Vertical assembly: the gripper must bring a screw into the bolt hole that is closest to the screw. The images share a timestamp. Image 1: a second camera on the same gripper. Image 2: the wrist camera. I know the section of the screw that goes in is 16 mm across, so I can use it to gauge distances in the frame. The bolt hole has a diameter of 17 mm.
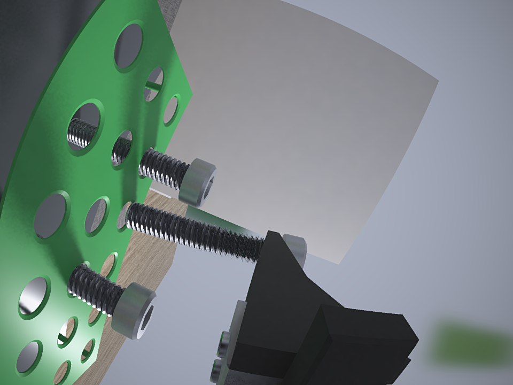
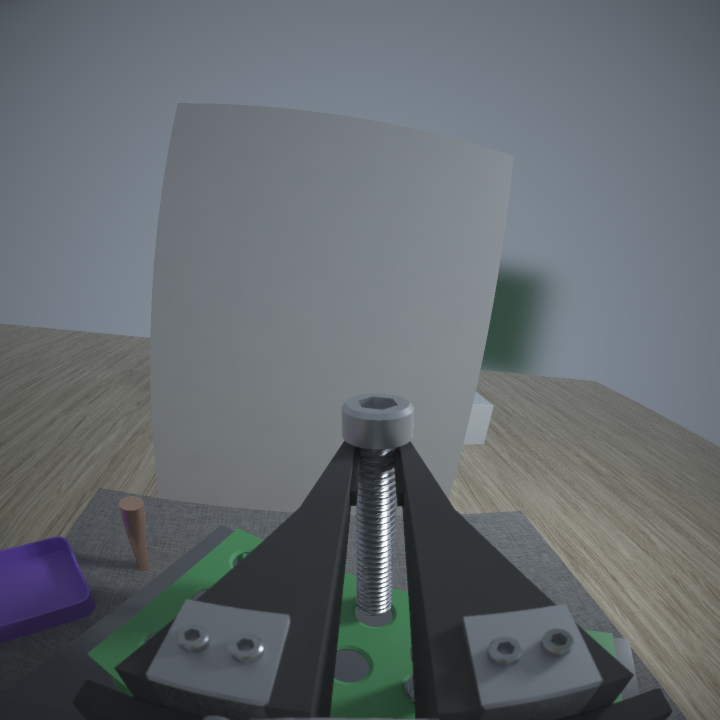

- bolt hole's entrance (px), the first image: [126, 216]
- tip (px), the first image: [131, 214]
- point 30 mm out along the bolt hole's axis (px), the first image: [173, 238]
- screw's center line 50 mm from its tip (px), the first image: [214, 239]
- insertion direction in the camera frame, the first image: [-0.92, -0.38, -0.03]
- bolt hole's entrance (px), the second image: [374, 611]
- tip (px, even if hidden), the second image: [374, 604]
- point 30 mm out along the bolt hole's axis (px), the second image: [385, 566]
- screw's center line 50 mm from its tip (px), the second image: [376, 518]
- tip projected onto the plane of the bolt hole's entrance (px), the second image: [373, 606]
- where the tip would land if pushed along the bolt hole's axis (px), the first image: [129, 213]

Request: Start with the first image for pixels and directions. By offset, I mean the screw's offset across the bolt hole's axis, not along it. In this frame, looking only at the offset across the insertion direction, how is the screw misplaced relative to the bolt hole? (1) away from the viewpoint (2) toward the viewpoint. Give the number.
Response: 1

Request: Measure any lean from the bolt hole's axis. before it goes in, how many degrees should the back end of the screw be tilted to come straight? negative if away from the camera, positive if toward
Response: -3°

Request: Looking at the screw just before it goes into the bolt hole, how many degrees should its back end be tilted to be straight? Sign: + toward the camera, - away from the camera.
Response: -3°

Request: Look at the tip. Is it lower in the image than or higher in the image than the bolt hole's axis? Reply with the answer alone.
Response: higher

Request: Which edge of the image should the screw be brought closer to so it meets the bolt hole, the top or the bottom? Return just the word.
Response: bottom

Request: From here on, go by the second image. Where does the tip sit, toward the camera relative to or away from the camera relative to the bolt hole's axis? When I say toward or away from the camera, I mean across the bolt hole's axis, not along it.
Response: away
